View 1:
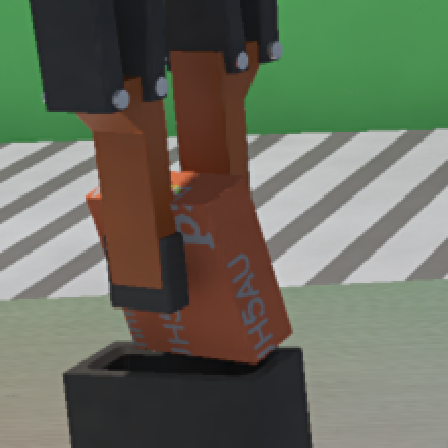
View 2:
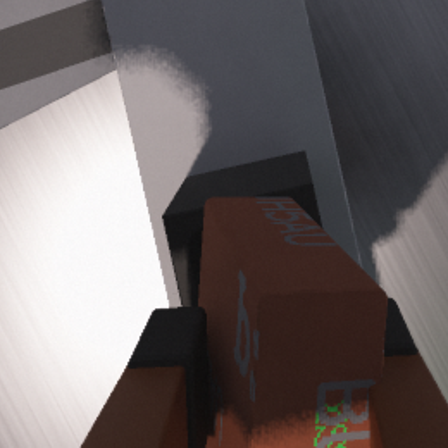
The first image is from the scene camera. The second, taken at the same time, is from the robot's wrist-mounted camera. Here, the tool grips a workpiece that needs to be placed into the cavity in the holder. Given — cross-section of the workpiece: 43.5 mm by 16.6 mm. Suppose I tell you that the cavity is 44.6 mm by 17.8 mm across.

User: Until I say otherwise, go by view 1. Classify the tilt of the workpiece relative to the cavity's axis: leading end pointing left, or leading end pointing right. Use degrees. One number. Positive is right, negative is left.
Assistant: 11
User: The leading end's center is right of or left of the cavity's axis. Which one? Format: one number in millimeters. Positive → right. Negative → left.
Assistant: 8.5
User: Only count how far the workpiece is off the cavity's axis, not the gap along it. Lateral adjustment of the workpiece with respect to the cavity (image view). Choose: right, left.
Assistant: Left
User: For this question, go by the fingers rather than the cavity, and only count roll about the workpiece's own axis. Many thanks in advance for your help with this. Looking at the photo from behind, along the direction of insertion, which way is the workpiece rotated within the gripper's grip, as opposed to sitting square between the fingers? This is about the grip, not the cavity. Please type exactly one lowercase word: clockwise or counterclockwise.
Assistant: clockwise
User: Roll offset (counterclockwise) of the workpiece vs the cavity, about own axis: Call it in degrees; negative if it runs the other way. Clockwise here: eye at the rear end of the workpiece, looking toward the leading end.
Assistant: -16
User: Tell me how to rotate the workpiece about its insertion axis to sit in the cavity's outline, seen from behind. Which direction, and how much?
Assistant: Counterclockwise, 16 degrees
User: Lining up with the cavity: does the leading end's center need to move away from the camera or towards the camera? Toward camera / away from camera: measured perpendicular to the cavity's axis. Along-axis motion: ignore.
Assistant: Away
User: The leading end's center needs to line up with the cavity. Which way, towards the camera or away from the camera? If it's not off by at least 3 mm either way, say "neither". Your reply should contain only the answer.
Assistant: neither
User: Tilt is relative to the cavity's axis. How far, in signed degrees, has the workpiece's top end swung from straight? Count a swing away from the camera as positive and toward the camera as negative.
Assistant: -9°
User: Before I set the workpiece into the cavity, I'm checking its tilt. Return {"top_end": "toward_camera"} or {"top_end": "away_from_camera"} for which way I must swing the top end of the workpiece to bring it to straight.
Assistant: {"top_end": "away_from_camera"}
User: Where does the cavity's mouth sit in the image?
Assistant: [182, 359]
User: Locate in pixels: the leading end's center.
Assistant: [213, 340]
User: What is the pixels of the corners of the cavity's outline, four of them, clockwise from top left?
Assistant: [90, 366], [123, 346], [274, 352], [244, 373]
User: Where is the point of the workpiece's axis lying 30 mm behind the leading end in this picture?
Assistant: [180, 237]
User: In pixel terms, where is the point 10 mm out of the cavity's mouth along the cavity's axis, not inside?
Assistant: [178, 322]
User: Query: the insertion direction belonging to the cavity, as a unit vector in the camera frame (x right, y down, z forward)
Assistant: [0.10, 0.98, 0.19]
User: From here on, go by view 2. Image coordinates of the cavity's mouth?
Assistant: [269, 345]
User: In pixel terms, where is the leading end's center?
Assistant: [243, 316]
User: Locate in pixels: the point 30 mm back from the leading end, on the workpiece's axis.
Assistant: [284, 402]
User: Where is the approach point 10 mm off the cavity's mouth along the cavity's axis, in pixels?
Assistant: [268, 369]
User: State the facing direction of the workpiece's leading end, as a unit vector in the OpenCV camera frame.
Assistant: [-0.26, -0.05, 0.97]
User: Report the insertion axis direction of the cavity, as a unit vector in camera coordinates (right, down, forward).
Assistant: [-0.02, -0.01, 1.00]
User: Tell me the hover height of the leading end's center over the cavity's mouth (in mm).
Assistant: 4.5 mm
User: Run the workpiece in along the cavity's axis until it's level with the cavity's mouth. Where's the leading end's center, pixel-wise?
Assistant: [244, 307]
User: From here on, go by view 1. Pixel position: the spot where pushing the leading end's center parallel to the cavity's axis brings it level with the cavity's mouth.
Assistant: [215, 357]
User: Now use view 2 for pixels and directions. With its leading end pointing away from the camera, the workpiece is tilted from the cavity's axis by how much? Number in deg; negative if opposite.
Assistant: -1
